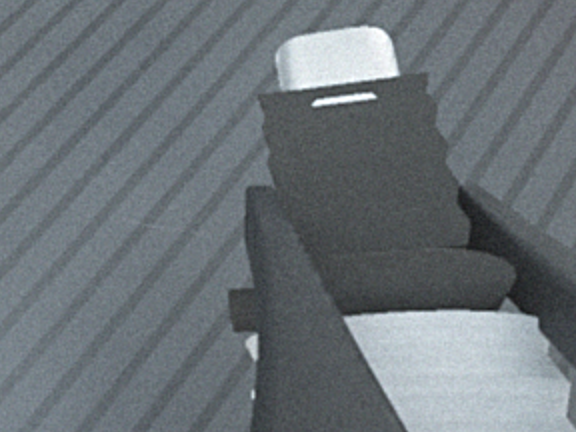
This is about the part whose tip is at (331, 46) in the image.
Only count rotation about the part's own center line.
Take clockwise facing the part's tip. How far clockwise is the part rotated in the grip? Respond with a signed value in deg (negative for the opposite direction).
18

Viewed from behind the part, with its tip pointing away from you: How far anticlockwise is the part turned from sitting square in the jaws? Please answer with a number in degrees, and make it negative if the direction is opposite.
18

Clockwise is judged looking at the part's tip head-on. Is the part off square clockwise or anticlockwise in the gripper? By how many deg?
Clockwise, 18°

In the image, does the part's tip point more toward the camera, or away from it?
Away
